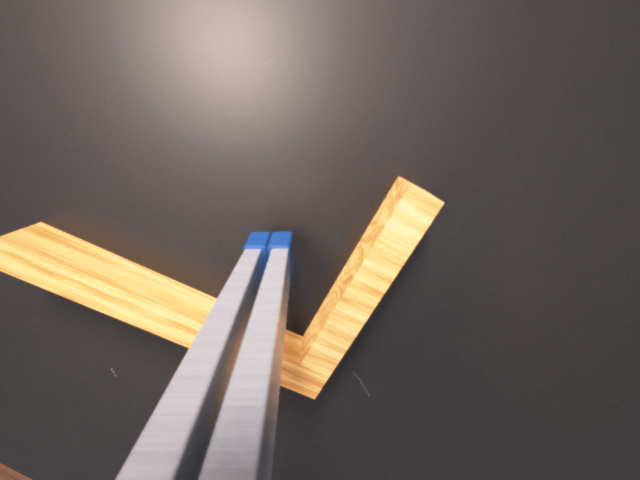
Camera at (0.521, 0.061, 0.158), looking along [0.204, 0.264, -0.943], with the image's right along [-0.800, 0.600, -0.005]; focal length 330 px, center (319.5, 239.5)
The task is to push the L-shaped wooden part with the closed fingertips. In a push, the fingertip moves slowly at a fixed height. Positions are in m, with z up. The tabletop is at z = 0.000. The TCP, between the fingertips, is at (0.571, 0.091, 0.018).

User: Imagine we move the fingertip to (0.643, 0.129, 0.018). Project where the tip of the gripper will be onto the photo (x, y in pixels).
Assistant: (214, 379)

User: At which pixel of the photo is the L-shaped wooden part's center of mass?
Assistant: (249, 300)

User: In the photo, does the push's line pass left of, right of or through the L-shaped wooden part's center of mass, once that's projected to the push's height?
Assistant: Through it

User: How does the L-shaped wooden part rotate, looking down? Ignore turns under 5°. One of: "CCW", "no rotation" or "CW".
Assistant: no rotation
